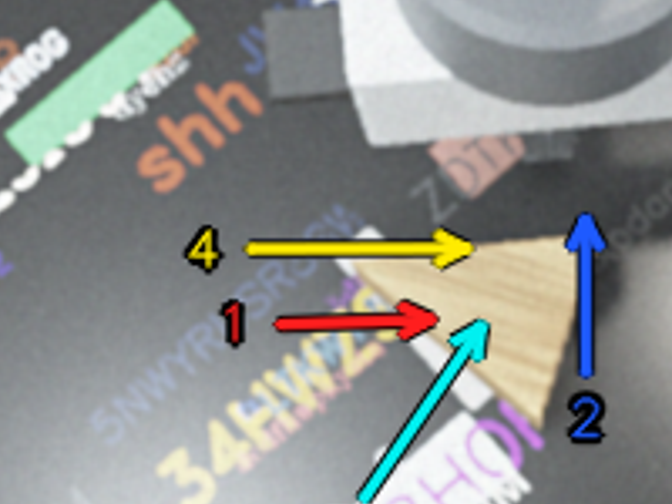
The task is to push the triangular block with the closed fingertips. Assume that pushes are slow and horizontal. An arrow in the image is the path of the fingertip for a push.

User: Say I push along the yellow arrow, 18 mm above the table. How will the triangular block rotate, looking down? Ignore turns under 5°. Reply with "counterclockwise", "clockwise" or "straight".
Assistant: straight
